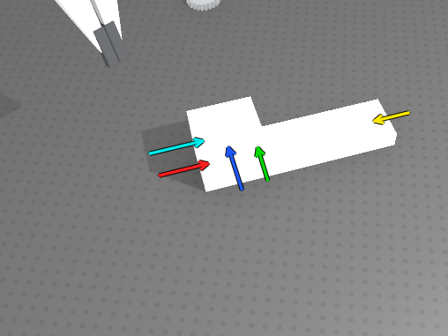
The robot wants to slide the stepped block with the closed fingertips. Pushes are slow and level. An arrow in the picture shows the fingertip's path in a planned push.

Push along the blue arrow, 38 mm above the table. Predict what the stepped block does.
It slides, and turns clockwise by about 10° (seen from above).
